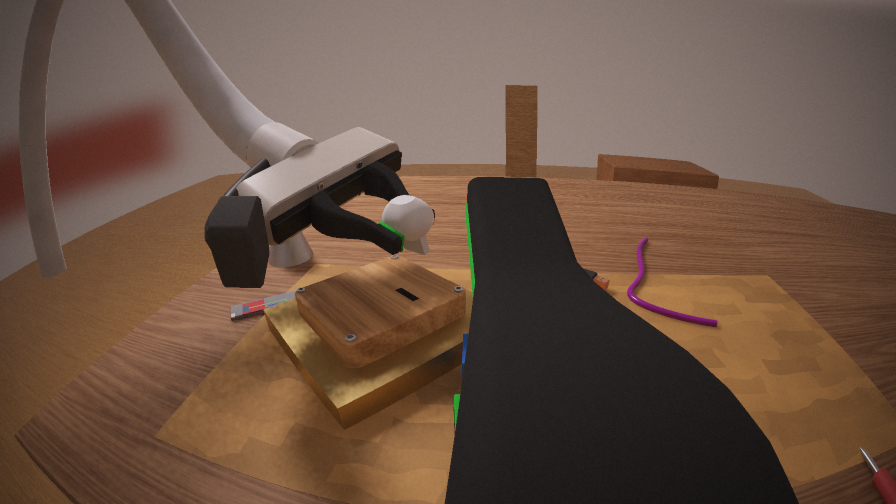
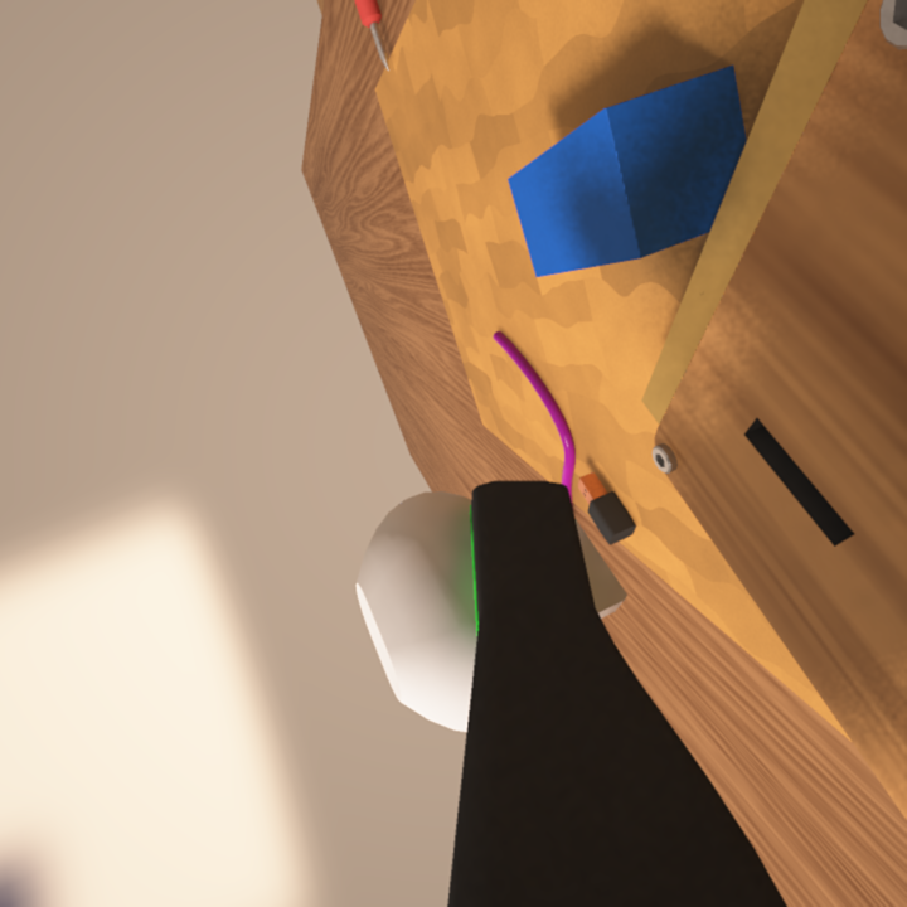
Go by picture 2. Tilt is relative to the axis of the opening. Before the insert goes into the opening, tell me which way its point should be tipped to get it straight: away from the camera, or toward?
Toward
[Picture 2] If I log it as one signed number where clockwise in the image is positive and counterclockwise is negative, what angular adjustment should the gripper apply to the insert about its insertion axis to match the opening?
4°
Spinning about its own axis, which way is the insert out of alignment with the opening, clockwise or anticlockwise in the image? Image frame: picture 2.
It's out anticlockwise.
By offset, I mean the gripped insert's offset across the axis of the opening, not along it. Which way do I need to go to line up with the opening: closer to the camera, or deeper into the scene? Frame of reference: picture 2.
Closer to the camera.
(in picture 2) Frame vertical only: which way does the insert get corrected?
Toward the bottom
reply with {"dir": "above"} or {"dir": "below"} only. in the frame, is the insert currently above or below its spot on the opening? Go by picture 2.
{"dir": "above"}
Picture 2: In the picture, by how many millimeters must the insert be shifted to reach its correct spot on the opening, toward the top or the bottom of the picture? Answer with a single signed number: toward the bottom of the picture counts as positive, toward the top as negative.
+3.4 mm
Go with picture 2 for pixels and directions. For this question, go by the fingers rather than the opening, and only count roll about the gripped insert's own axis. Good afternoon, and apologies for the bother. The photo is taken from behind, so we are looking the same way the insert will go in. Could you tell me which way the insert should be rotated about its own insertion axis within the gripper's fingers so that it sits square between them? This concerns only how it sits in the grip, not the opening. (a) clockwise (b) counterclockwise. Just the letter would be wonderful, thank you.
b
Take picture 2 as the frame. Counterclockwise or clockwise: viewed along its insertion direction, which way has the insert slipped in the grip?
It has slipped clockwise in the grip.
